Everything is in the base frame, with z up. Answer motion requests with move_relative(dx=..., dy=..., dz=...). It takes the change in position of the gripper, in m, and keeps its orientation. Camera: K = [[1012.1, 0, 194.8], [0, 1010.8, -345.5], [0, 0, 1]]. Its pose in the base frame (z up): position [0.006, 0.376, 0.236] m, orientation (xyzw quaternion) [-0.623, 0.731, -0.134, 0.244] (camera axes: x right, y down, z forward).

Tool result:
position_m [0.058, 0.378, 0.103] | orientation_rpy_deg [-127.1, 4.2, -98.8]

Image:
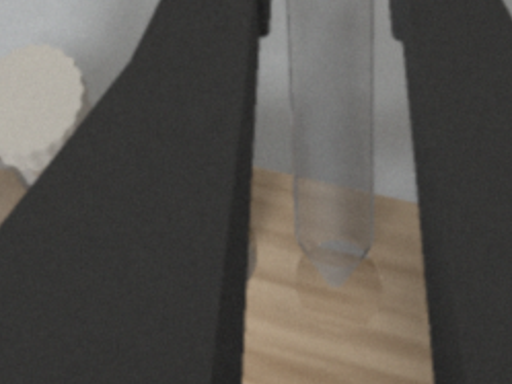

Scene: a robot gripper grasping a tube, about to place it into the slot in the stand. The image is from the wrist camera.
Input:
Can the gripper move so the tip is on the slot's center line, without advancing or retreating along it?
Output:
move_relative(dx=0.001, dy=-0.001, dz=0.000)
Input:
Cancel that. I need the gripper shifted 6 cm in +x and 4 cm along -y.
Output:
move_relative(dx=0.060, dy=-0.040, dz=0.000)
